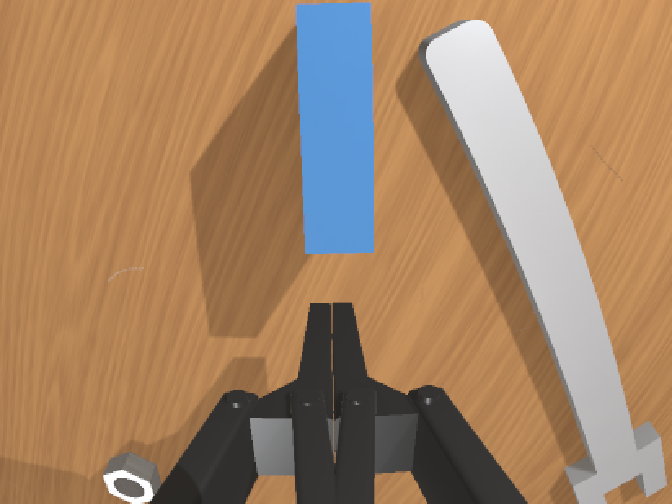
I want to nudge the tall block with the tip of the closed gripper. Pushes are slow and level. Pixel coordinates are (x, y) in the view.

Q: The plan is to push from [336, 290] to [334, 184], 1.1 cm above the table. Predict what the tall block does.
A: It slides along with almost no turn.
